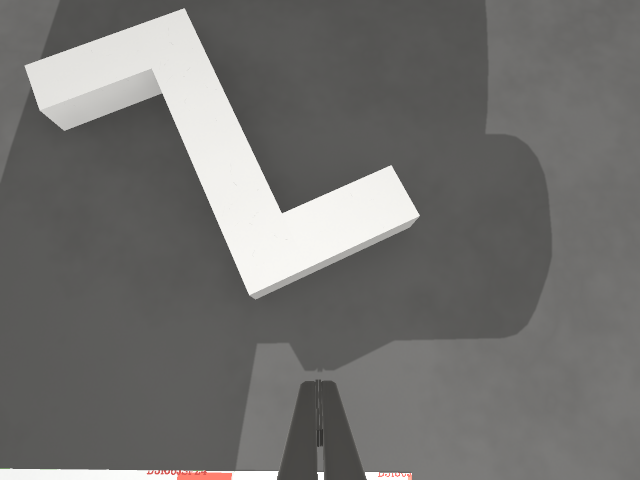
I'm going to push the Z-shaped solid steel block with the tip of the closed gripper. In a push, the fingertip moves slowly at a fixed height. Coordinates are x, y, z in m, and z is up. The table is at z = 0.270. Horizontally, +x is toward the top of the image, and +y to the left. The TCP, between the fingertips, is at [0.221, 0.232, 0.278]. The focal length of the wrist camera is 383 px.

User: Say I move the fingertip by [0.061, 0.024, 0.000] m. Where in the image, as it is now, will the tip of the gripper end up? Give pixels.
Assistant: [251, 206]

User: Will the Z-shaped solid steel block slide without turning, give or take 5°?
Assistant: Yes.

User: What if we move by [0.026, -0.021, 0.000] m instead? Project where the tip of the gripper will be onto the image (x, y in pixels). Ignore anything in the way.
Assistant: [379, 306]
